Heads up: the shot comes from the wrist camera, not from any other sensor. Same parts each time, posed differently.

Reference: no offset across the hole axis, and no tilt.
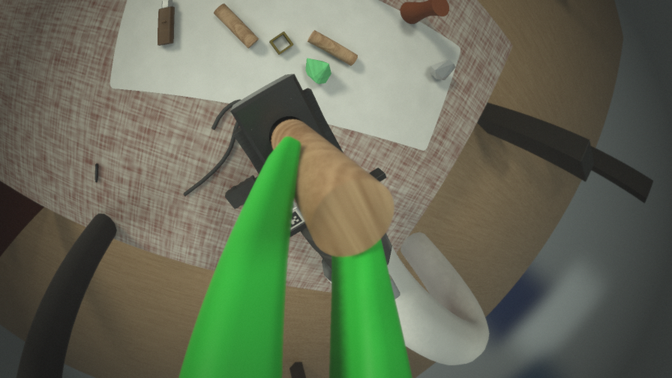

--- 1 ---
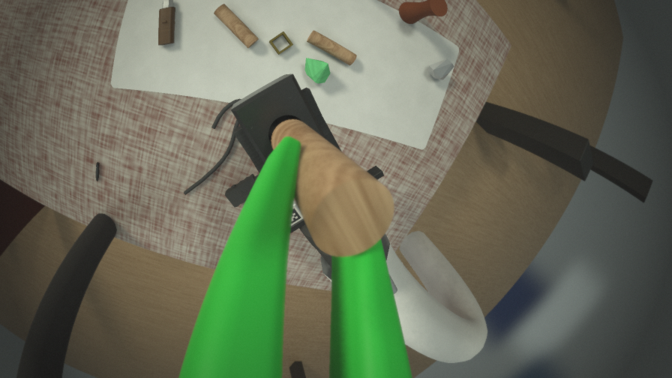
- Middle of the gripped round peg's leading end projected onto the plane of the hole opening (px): [287, 133]
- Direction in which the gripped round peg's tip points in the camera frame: [-0.34, -0.41, 0.84]

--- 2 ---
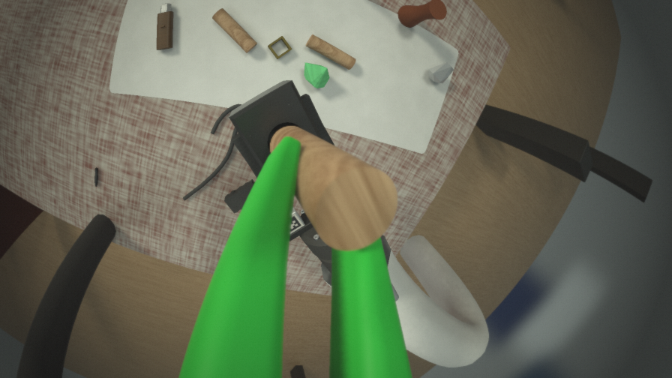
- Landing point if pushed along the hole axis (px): [286, 141]
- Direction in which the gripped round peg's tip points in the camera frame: [-0.37, -0.34, 0.86]

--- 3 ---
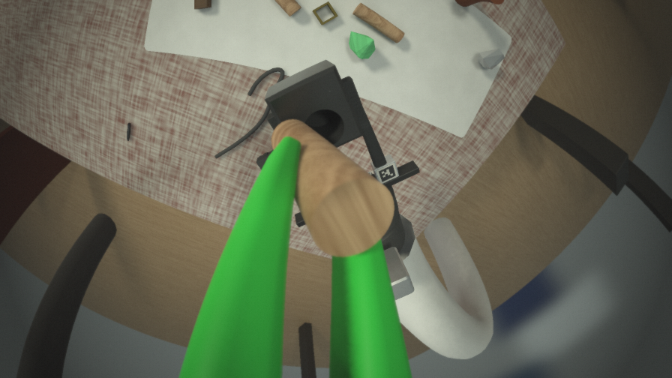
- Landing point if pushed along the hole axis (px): [291, 136]
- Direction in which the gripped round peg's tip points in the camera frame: [-0.34, -0.41, 0.84]

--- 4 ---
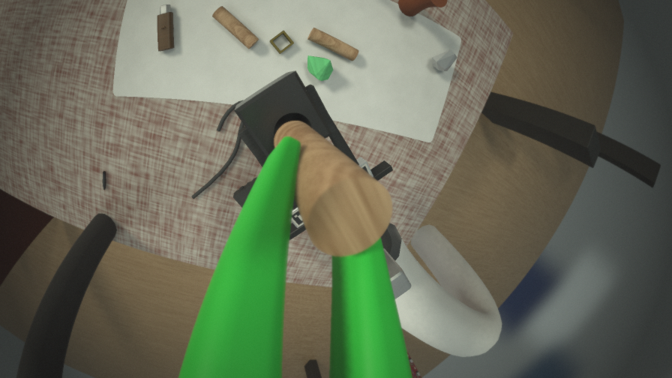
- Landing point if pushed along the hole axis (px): [290, 136]
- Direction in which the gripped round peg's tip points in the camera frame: [-0.32, -0.40, 0.86]

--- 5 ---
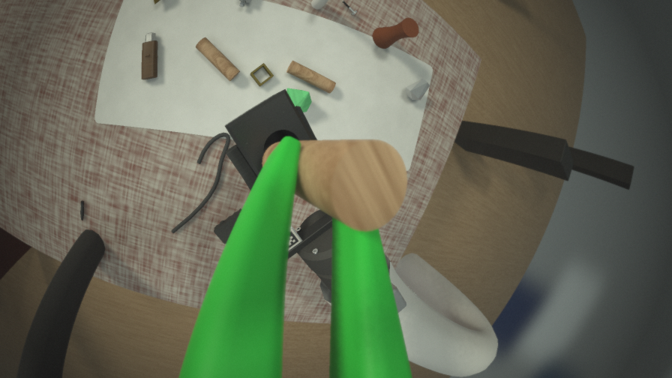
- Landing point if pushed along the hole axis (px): [277, 158]
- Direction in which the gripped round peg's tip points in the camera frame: [-0.46, -0.17, 0.87]

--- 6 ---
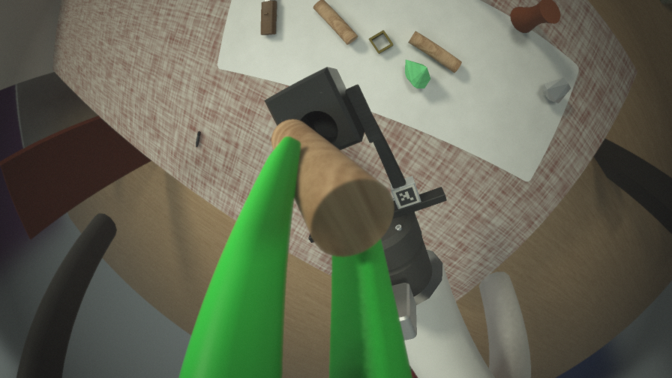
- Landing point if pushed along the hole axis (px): [296, 136]
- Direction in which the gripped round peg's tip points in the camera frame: [-0.34, -0.41, 0.84]

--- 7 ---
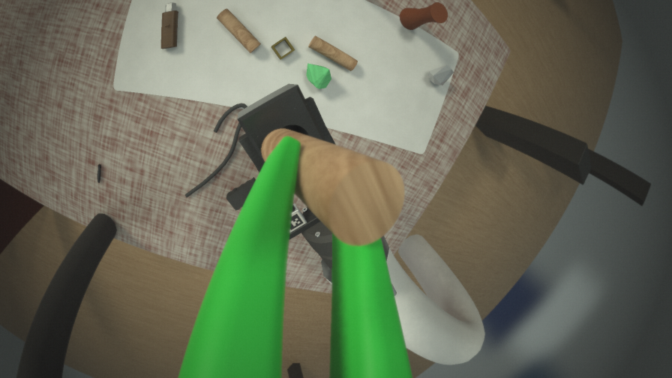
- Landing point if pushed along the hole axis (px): [277, 141]
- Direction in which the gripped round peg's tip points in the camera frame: [-0.45, -0.31, 0.84]
